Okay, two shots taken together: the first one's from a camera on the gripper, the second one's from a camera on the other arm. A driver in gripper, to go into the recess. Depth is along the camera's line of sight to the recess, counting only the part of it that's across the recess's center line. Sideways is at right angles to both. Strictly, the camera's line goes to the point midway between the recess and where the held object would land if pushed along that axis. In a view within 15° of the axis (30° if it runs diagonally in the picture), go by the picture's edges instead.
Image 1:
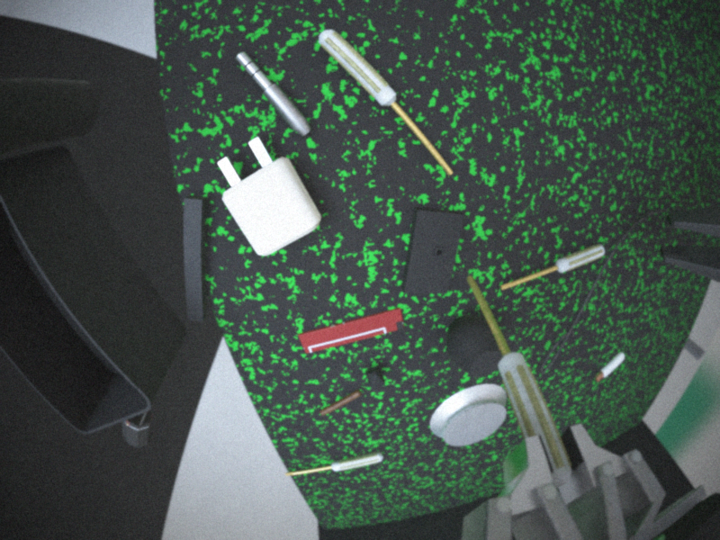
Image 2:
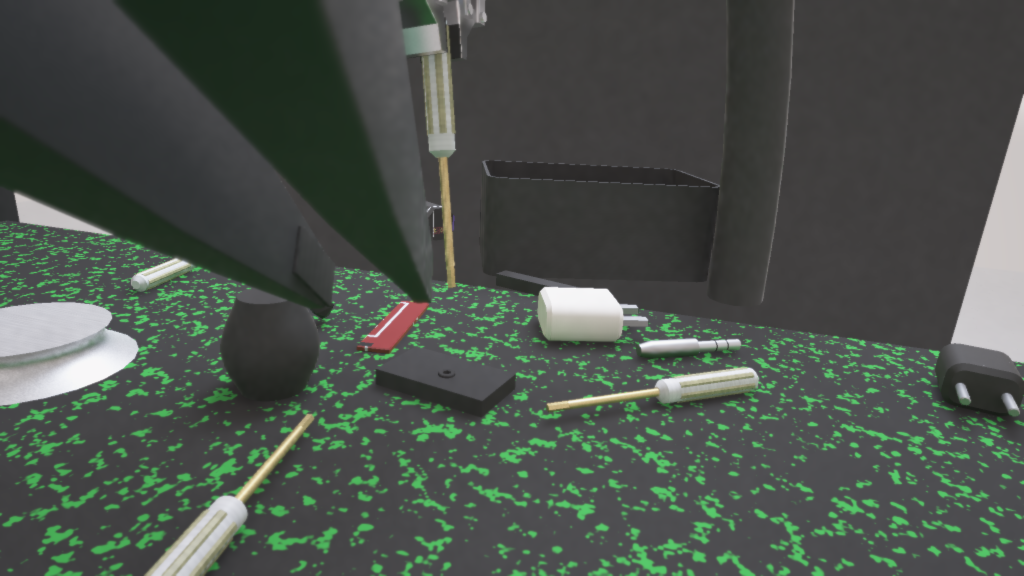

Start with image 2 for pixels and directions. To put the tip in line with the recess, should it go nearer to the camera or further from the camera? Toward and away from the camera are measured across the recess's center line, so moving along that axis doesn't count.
Further
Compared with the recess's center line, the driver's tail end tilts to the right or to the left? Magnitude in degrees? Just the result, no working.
5 degrees left
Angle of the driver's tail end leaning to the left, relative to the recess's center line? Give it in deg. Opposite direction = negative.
5
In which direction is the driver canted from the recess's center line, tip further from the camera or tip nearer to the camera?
Nearer
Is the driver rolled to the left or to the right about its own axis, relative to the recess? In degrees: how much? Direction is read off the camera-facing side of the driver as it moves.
Can't tell exactly from this view: probably between 16 degrees left and 26 degrees right. A closer look or another angle would help.
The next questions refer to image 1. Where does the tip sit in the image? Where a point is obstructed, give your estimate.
(469, 278)
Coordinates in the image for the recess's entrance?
(439, 252)
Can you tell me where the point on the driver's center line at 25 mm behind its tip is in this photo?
(484, 306)
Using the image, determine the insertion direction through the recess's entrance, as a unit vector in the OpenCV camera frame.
[-0.11, -0.43, 0.90]
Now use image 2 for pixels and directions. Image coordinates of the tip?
(451, 287)
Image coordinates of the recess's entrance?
(446, 372)
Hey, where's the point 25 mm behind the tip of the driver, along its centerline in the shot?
(448, 233)
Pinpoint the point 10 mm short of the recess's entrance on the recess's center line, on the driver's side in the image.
(447, 353)
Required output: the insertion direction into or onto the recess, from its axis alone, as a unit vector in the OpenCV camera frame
[-0.06, 0.95, 0.30]
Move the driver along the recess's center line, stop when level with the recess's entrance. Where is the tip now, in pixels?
(449, 374)
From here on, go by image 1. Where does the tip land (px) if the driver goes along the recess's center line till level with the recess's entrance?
(442, 249)
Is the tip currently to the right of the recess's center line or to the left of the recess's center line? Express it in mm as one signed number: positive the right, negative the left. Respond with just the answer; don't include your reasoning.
3.1
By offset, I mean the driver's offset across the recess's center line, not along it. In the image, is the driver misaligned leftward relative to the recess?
No
